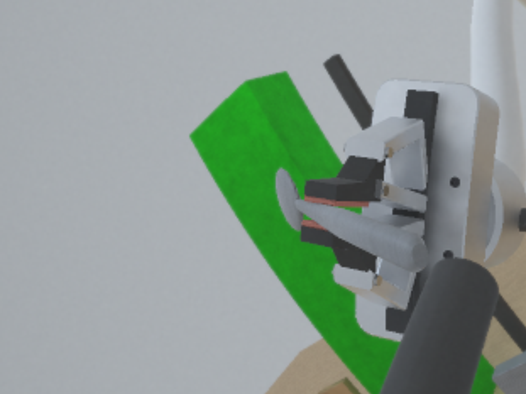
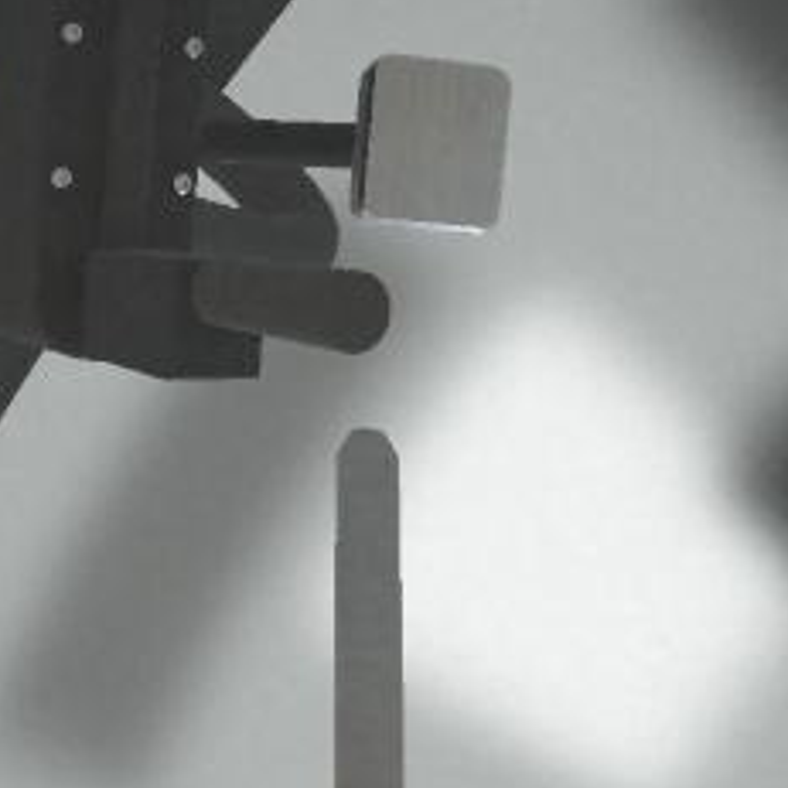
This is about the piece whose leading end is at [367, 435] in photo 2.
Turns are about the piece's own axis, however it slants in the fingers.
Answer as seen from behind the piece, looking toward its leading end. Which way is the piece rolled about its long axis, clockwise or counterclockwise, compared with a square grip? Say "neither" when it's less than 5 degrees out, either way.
Clockwise
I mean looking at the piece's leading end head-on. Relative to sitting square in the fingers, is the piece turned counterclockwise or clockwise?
Counterclockwise
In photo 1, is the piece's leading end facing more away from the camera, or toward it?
Toward
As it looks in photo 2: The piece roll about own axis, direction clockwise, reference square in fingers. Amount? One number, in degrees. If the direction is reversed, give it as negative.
21
